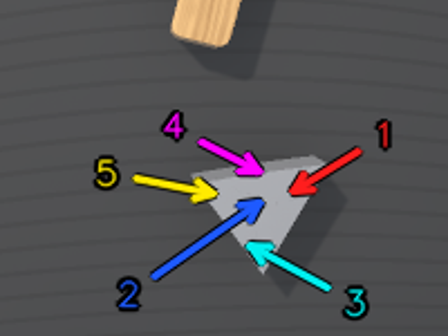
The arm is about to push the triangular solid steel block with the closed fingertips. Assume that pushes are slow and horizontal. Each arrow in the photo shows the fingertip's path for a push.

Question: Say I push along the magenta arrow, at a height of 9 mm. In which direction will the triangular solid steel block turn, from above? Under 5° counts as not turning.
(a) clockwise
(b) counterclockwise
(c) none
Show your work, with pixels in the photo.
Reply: The push goes from (201, 141) to (259, 171).
In the photo, it goes mostly right.
The center of mass is at (257, 201).
The push's line passes above the center of mass.
Pushing right, above the center of mass, turns it clockwise.
Answer: a
